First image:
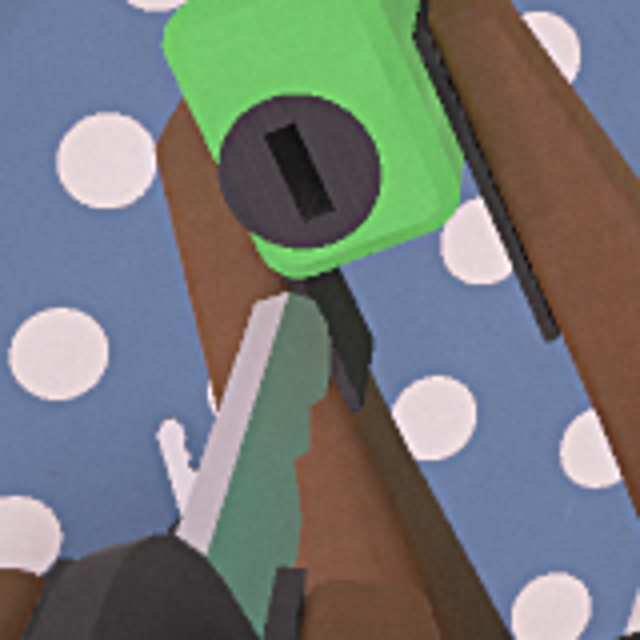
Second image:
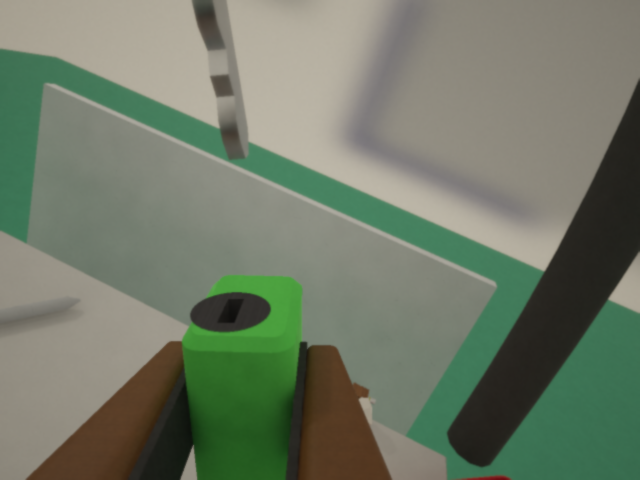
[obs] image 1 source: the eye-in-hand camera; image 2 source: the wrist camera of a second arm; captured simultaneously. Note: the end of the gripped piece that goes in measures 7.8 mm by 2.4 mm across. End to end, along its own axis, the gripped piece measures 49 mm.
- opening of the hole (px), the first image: [299, 172]
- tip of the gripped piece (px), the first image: [305, 318]
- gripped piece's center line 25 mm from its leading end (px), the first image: [230, 574]
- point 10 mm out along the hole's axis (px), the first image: [283, 214]
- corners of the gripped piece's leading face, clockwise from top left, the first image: [281, 310], [313, 300], [328, 327], [296, 337]
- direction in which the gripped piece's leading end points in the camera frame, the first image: [0.09, -0.47, 0.88]
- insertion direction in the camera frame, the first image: [0.05, -0.32, 0.95]
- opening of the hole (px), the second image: [231, 310]
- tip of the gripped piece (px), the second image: [238, 156]
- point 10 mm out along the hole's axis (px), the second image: [228, 257]
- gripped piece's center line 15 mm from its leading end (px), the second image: [218, 43]
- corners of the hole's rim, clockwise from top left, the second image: [228, 298], [244, 299], [234, 323], [216, 322]
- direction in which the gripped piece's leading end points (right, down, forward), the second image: [0.09, 0.88, 0.47]
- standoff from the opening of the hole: 27 mm
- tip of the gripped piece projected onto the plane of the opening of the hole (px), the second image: [246, 318]
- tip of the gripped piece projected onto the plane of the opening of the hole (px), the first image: [345, 185]
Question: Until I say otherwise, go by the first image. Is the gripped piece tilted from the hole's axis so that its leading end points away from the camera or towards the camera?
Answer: towards
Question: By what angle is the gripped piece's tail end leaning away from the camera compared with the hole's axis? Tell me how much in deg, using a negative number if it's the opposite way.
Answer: 10
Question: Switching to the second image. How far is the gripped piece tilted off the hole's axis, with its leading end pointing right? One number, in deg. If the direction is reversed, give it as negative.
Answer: 8
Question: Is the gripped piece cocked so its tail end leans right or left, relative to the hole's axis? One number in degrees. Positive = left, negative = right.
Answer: 8
